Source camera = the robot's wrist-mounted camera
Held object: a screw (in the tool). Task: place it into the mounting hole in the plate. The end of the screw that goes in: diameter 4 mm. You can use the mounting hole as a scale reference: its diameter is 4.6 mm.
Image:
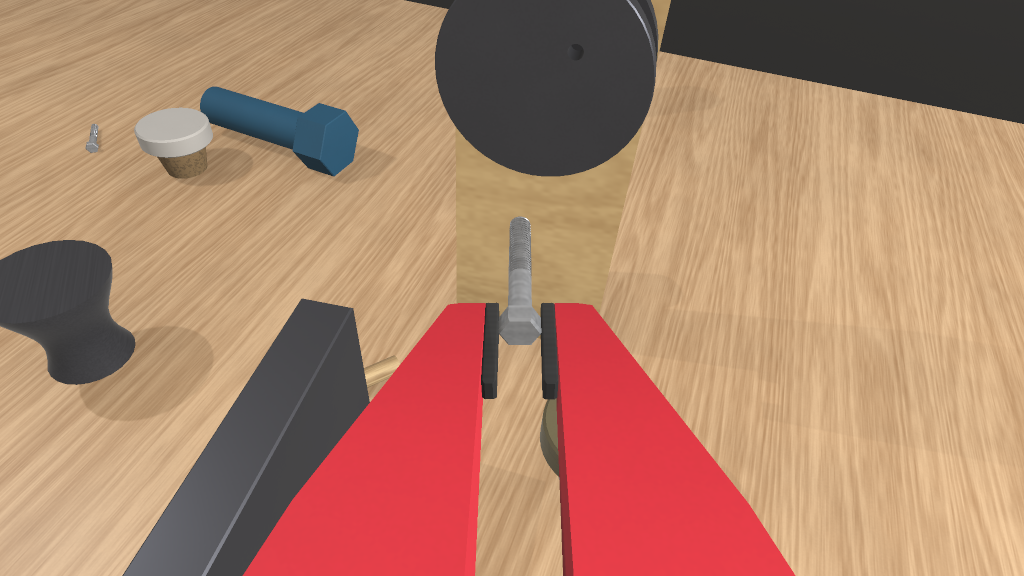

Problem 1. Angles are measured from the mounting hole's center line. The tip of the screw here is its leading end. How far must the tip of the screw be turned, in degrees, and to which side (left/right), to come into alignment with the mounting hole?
10 degrees, right
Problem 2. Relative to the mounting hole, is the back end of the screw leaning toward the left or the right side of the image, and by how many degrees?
Toward the right side, 10 degrees
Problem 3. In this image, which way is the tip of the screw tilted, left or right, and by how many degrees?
Left, 10 degrees
